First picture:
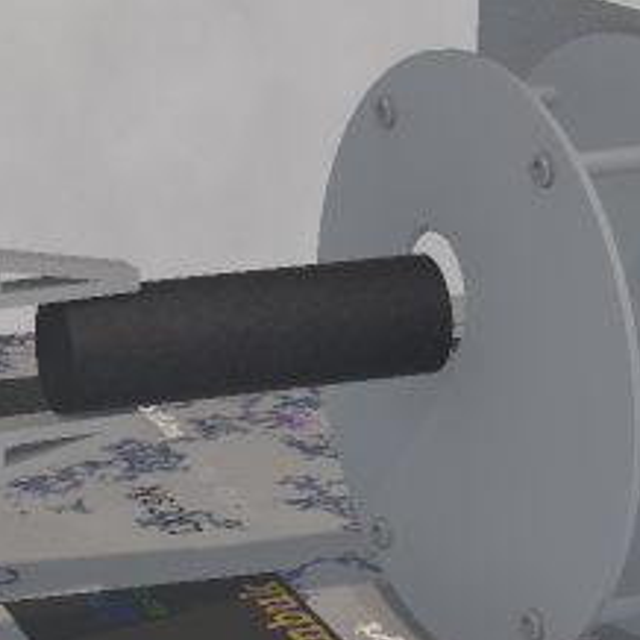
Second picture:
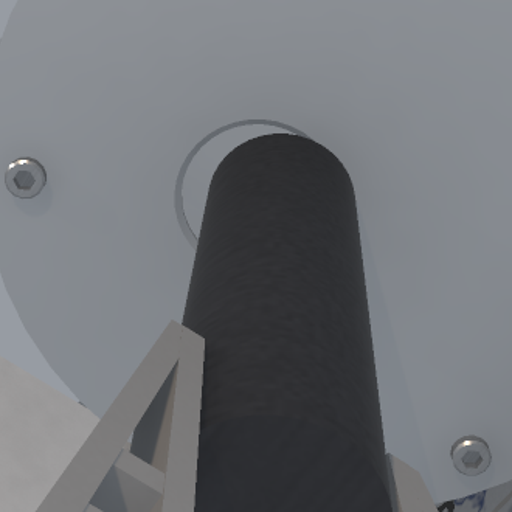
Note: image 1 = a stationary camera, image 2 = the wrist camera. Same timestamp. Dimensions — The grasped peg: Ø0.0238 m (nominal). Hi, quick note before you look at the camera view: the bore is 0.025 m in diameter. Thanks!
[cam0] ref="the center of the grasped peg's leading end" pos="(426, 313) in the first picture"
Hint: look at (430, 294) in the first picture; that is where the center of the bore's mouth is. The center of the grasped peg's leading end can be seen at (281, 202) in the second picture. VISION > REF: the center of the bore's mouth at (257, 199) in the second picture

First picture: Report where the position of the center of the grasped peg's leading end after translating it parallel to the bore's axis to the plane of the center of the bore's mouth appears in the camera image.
(436, 311)
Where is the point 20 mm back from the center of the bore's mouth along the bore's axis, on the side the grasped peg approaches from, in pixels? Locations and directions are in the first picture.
(341, 305)
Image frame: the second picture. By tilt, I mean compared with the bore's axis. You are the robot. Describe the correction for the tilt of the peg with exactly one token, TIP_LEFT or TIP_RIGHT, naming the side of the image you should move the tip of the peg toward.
TIP_LEFT
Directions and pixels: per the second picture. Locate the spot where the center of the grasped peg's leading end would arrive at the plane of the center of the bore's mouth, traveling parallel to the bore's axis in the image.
(280, 198)
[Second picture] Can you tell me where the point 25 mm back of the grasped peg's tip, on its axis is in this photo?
(278, 273)
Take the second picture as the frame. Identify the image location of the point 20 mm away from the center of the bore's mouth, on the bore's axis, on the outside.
(258, 245)
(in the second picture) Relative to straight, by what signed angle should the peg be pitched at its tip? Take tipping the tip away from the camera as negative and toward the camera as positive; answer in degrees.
-4°
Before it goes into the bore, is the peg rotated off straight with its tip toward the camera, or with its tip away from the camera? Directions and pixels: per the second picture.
It's rotated with its tip toward the camera.
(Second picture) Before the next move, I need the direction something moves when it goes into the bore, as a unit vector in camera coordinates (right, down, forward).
[0.03, -0.21, 0.98]
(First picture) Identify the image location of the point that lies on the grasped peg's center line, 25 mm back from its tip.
(309, 325)
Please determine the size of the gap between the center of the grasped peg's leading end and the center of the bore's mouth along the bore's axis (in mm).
2
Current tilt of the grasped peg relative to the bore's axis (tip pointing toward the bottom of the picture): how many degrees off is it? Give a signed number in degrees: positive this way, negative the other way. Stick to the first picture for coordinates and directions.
1
